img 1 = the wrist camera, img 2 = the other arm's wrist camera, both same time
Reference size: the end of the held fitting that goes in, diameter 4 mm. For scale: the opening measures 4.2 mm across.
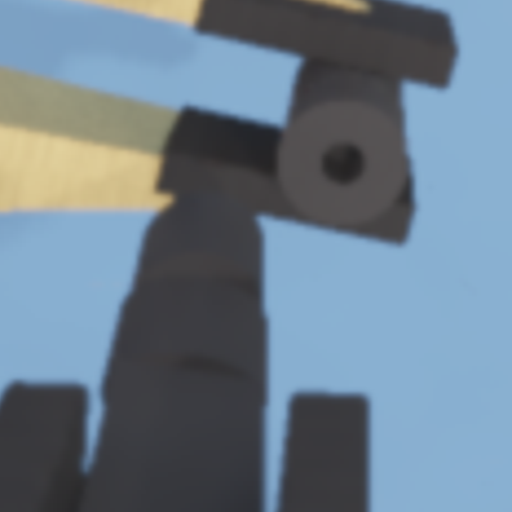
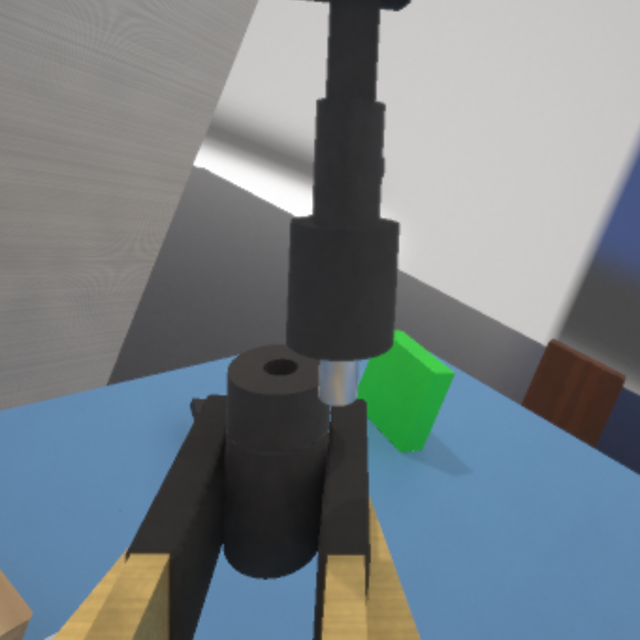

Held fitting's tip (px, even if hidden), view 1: (207, 220)
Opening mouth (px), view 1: (343, 163)
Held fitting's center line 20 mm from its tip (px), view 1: (193, 328)
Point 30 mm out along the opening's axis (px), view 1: (333, 316)
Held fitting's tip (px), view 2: (337, 396)
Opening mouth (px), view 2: (281, 367)
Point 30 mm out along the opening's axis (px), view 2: (291, 122)
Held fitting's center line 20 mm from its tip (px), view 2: (346, 203)
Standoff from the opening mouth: 2.8 mm
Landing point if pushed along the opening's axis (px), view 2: (336, 422)
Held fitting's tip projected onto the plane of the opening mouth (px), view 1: (211, 208)
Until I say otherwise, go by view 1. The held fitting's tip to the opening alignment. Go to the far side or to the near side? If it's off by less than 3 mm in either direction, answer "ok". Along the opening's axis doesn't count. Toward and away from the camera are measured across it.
Near side
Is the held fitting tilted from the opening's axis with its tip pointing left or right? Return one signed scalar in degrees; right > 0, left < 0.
-4.4
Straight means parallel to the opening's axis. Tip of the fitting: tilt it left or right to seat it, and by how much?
Right by 4.4°
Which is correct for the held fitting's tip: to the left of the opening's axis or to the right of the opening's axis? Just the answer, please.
Left
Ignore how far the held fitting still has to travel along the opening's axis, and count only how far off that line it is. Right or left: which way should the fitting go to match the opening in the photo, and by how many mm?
Right, 11.6 mm
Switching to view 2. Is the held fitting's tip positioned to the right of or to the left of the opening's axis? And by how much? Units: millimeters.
Right, 6.4 mm
